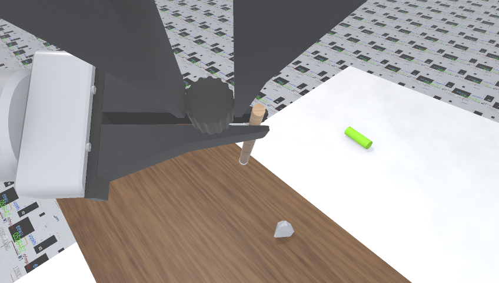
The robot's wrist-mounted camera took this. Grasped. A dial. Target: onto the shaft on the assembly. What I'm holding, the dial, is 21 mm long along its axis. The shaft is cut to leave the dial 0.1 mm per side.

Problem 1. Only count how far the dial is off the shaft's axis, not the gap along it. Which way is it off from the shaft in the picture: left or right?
Left
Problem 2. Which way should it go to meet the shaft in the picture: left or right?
Right
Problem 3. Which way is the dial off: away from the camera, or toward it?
toward
